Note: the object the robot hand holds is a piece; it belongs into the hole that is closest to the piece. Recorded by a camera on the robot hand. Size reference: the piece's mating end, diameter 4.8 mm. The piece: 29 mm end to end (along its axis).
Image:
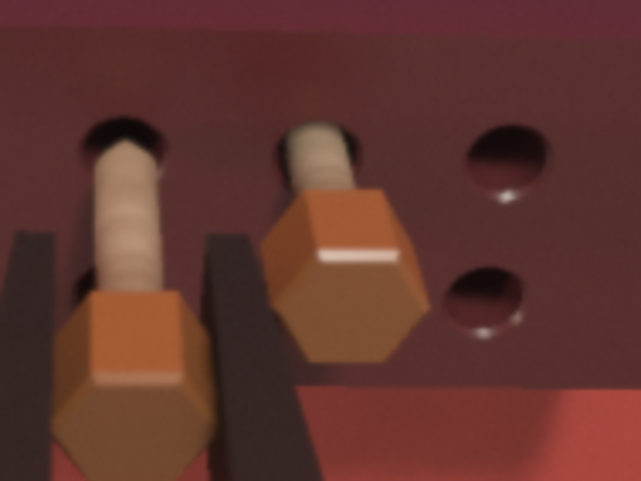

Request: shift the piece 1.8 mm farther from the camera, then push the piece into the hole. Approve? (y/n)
No. Swing the piece's back end 4.1° closer to the camera, pivoting on its tip. Then make that move, and slide it straight in.

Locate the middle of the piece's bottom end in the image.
(124, 147)

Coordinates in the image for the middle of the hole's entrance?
(123, 155)

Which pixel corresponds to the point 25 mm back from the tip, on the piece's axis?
(133, 390)

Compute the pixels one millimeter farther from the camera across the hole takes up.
10.4

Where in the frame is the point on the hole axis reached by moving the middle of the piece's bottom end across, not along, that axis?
(123, 166)

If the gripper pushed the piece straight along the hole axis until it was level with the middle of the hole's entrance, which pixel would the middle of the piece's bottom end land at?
(124, 136)
